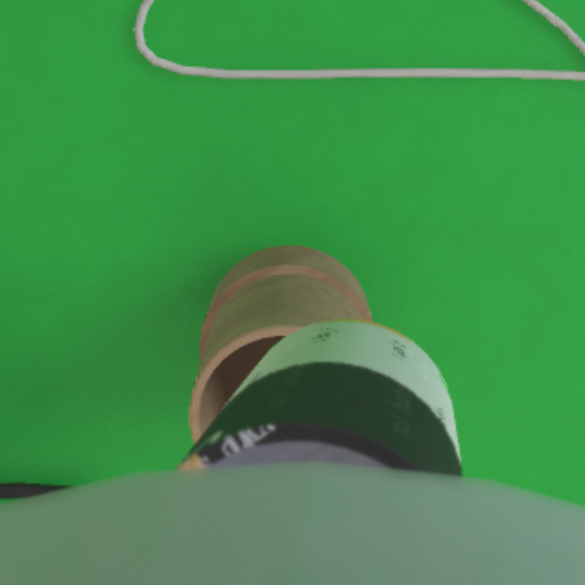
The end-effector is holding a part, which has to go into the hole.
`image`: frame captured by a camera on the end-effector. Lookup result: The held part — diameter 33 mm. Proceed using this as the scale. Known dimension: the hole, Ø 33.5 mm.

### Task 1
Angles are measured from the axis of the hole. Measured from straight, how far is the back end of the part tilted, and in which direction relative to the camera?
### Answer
7°, toward the camera
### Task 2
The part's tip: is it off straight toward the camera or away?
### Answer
Away, by 7°.
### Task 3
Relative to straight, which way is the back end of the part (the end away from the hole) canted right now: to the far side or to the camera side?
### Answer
Camera side
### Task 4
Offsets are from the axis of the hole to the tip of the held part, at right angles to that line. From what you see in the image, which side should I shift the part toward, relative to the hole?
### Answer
The left
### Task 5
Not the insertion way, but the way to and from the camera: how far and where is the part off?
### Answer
12.1 mm too close to the camera
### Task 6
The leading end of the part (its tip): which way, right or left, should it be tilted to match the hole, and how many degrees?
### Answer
Left, 6°
